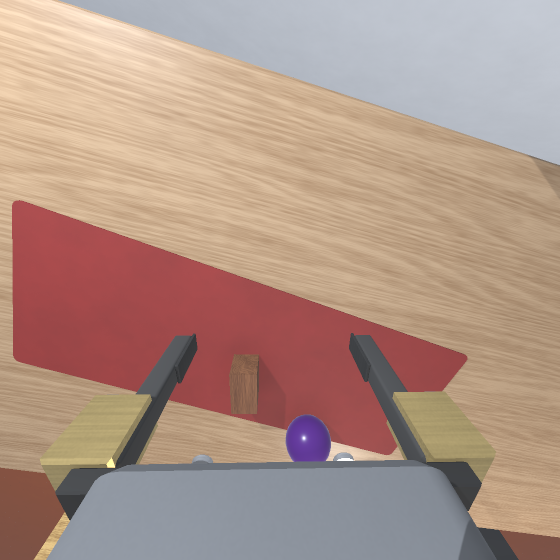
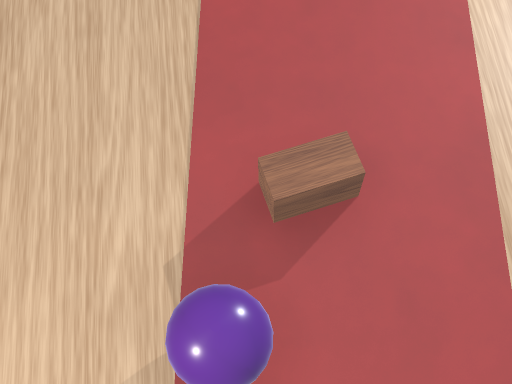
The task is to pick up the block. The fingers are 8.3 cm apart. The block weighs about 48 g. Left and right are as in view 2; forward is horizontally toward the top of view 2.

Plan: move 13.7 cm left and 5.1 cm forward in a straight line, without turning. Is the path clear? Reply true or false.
true
